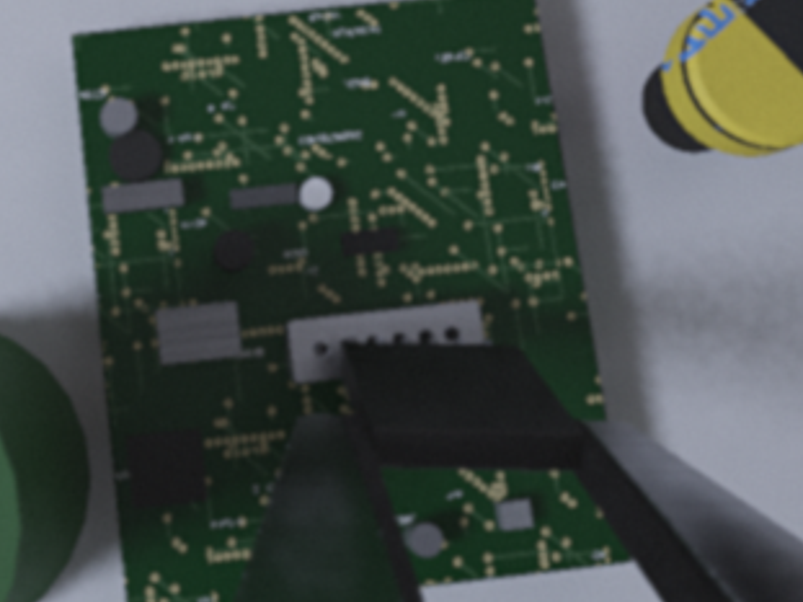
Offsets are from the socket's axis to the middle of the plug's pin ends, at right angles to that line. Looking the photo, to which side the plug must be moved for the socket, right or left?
Left
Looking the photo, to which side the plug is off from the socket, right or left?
Right
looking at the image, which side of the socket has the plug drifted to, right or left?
right
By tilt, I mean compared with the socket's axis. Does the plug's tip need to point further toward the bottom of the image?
Yes
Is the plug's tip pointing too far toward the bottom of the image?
No
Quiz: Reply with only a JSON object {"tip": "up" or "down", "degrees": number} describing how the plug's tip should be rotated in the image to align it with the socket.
{"tip": "down", "degrees": 21}
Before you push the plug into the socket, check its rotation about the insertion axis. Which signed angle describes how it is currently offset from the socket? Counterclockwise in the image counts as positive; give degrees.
-7°
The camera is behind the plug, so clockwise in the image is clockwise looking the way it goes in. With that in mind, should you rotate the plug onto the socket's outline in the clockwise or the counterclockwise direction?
Rotate it in the counterclockwise direction.
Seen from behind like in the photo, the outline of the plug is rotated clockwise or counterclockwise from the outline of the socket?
clockwise
